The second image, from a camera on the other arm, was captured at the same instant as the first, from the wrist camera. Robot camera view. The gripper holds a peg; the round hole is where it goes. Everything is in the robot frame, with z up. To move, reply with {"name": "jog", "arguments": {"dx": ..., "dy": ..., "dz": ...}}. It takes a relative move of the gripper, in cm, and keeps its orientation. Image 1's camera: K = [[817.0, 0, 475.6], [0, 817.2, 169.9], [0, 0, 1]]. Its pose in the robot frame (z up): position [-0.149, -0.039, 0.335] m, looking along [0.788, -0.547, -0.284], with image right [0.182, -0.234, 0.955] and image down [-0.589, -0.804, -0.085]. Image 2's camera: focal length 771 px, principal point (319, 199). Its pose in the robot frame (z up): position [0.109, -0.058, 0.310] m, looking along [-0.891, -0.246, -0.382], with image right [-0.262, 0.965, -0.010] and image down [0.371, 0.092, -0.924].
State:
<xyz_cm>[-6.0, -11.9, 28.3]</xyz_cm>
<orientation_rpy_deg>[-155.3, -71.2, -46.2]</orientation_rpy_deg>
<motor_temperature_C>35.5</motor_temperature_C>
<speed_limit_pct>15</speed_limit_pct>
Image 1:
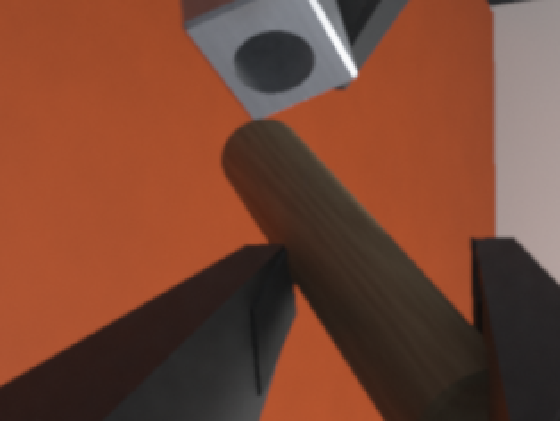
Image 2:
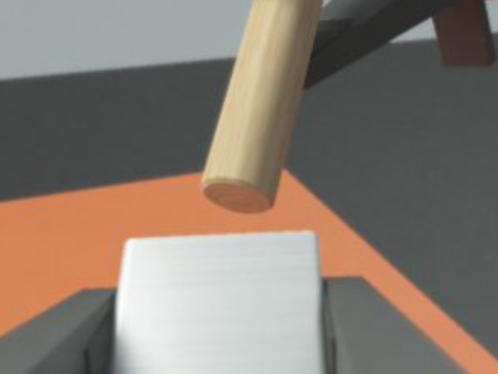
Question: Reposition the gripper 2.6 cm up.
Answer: {"name": "jog", "arguments": {"dx": 0.0, "dy": 0.0, "dz": 2.6}}
